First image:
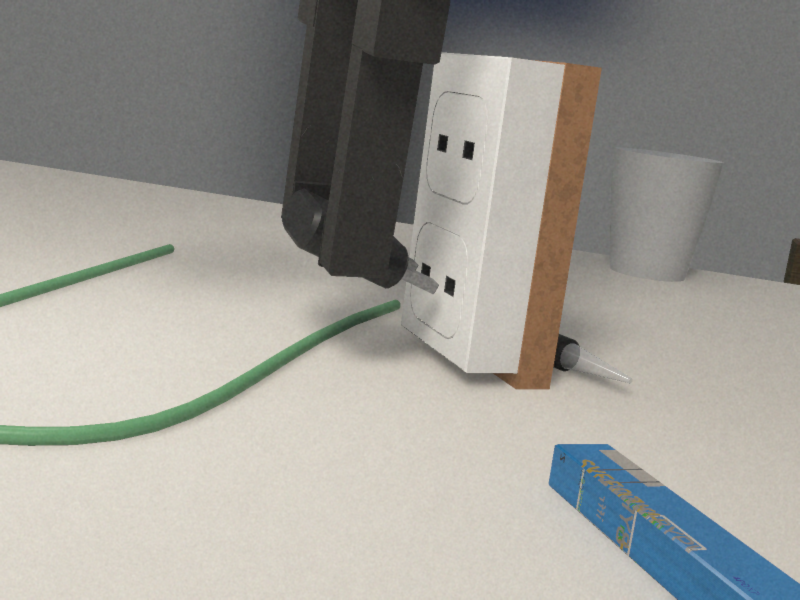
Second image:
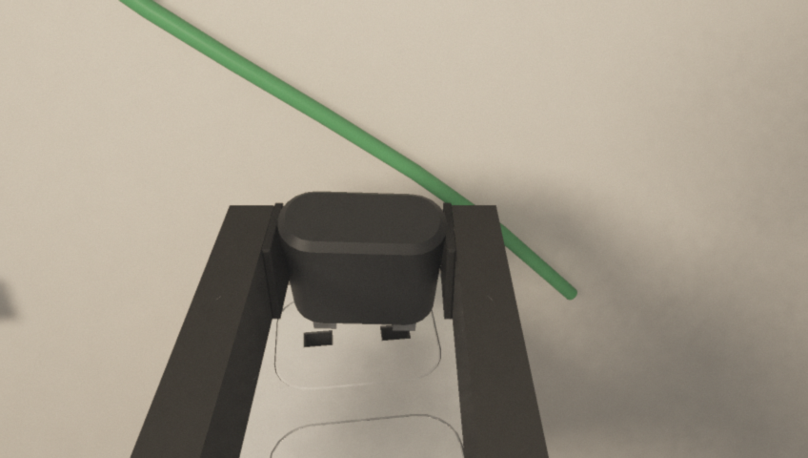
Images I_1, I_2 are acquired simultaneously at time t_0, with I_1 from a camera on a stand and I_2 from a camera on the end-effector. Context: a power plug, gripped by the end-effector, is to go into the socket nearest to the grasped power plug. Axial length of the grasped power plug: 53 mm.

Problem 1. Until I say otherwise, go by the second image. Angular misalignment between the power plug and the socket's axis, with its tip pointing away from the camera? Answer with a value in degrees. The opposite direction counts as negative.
+21
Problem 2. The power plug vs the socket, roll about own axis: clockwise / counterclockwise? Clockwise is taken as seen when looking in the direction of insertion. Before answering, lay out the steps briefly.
Across its tip, its midline runs from (314, 322) to (415, 325)
Matched to the socket, that would run from (314, 328) to (414, 319)
So it's rolled about 7° clockwise
Answer: Clockwise
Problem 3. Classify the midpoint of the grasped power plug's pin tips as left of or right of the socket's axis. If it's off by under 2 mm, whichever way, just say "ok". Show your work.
Tip at (365, 323), socket at (356, 335)
Gap along the axis ≈ 4.3 mm
Pushed straight in, it lands at (365, 335)
Its miss has a component of 8.6 px right
Scale that way ≈ 3.51 px/mm
Offset = 8.6 / 3.51 = 2.5 mm
Answer: Right
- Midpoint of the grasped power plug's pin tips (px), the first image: (423, 276)
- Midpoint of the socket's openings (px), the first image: (437, 279)
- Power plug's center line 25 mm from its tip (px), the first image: (366, 248)
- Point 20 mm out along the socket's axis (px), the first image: (385, 276)
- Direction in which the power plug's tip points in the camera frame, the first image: [0.82, 0.38, 0.44]
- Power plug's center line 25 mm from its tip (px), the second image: (364, 281)
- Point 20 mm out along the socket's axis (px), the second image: (353, 281)
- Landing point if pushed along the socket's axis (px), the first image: (434, 277)
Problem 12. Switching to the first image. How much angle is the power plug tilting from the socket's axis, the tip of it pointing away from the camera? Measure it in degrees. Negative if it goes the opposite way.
+5
